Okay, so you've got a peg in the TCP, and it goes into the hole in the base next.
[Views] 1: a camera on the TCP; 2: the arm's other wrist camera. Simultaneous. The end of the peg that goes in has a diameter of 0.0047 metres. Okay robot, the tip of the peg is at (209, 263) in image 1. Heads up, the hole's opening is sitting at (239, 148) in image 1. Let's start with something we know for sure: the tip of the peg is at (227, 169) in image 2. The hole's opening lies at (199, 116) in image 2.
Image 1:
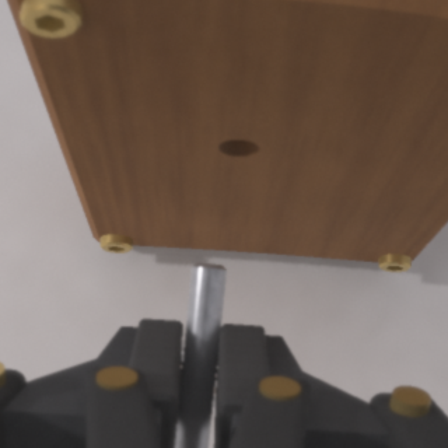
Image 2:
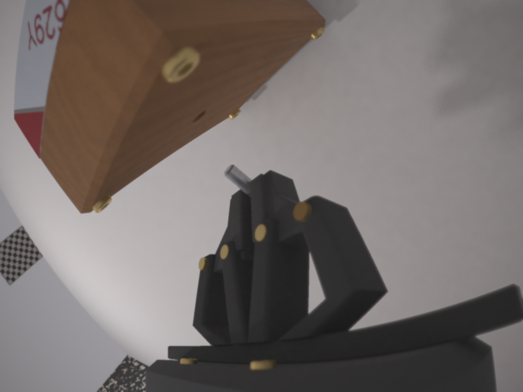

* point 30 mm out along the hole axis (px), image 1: (228, 353)
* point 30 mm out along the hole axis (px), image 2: (261, 187)
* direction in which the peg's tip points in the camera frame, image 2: [-0.72, -0.60, -0.35]
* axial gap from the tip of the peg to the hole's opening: 1.85 cm
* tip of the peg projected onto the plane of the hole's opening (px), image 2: (189, 125)
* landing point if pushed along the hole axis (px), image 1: (217, 138)

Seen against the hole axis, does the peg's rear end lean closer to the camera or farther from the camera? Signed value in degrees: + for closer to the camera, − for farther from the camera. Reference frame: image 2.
-13

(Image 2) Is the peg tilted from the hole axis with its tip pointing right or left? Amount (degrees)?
8 deg left

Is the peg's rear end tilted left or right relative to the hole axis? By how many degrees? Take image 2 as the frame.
8 deg right
